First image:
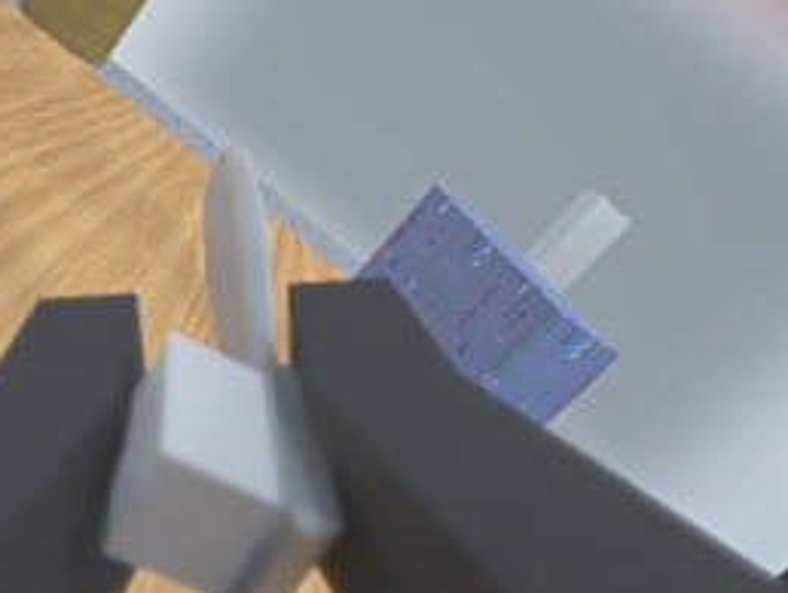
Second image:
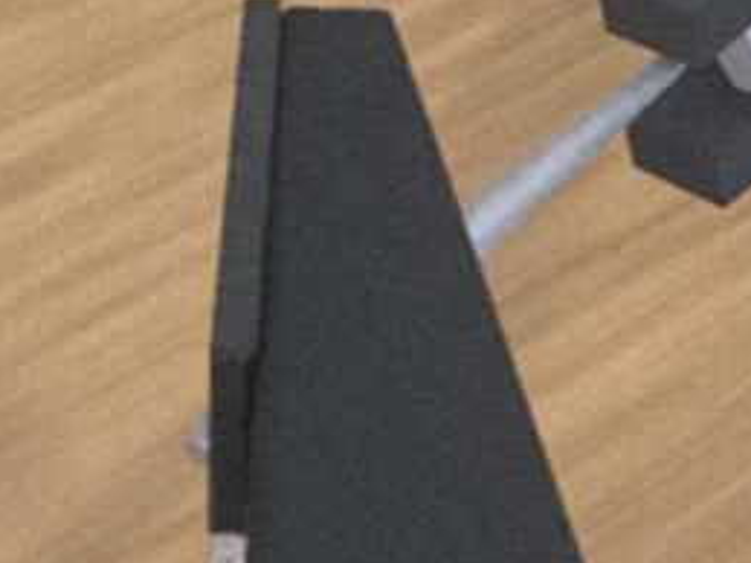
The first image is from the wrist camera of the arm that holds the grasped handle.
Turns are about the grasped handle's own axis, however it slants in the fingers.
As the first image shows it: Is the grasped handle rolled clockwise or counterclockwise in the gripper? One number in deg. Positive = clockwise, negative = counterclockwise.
32

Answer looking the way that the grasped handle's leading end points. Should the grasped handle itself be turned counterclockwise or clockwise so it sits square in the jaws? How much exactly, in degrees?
counterclockwise, 32°

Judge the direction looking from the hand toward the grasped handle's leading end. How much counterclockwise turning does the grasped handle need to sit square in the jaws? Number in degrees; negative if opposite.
32

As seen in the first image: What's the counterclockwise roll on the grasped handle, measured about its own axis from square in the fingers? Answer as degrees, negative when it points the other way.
-32
